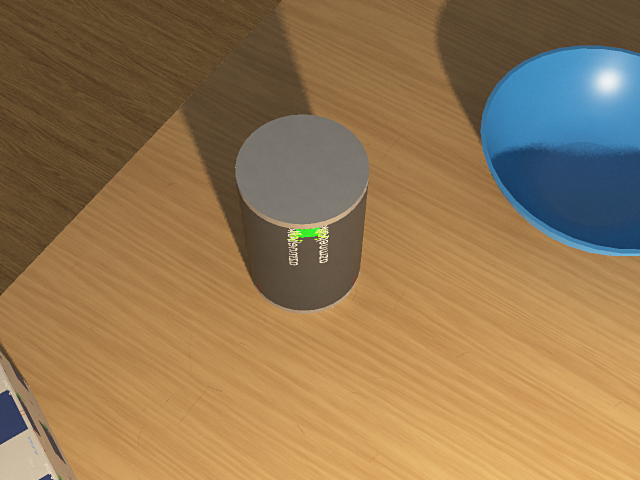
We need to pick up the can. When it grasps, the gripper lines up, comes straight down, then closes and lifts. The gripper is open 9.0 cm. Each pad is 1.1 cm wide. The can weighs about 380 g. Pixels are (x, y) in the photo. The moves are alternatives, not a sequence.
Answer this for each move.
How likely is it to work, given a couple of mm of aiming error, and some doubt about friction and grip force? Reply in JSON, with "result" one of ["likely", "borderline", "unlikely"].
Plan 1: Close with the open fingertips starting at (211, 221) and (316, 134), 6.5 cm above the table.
{"result": "unlikely"}
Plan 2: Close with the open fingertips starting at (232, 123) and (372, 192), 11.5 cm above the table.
{"result": "unlikely"}
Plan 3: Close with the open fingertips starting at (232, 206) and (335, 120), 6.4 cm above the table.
{"result": "unlikely"}
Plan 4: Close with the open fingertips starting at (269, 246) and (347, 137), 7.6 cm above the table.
{"result": "borderline"}
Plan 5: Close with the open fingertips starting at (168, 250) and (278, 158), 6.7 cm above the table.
{"result": "unlikely"}
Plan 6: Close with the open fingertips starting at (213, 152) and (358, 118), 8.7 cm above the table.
{"result": "unlikely"}
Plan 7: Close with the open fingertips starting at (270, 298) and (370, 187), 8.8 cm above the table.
{"result": "unlikely"}
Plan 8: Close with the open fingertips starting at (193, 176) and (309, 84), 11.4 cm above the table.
{"result": "unlikely"}
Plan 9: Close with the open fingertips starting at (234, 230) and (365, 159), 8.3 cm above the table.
{"result": "likely"}
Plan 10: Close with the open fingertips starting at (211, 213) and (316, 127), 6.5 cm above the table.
{"result": "unlikely"}
